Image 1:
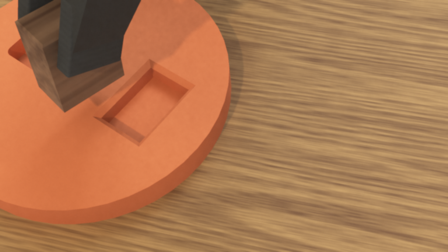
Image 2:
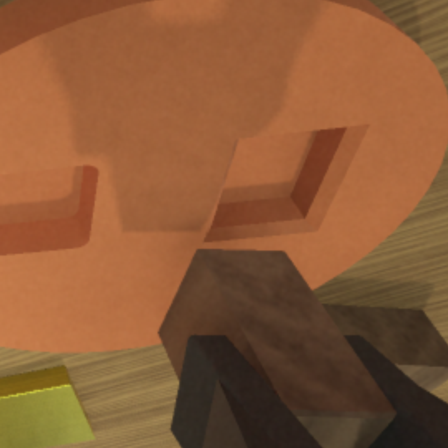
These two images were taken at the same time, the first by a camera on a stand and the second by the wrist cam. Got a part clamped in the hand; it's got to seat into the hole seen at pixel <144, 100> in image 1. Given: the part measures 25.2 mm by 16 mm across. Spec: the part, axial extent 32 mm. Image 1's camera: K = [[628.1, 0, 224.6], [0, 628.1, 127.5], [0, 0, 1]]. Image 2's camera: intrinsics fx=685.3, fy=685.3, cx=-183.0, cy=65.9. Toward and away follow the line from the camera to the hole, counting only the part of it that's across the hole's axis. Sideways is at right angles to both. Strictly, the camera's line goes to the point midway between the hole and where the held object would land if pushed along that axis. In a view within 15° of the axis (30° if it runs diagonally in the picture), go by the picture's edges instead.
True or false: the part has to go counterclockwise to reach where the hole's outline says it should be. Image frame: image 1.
True.
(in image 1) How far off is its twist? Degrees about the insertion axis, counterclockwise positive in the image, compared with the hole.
-10
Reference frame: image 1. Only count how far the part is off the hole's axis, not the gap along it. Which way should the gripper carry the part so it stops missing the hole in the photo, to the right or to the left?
It should carry it to the right.
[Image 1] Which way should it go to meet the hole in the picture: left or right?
Right
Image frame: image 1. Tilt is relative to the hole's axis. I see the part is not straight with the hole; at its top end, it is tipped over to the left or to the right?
It is tipped to the right.
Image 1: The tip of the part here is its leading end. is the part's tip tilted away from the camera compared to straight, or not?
no
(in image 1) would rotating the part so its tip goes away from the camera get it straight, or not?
yes
